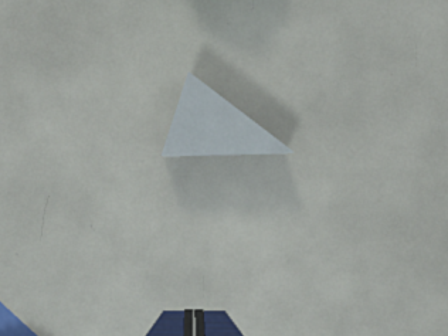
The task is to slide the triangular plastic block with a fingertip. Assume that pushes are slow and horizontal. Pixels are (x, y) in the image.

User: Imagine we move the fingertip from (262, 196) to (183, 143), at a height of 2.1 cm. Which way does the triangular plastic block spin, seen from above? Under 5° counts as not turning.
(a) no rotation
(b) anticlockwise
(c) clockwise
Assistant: c
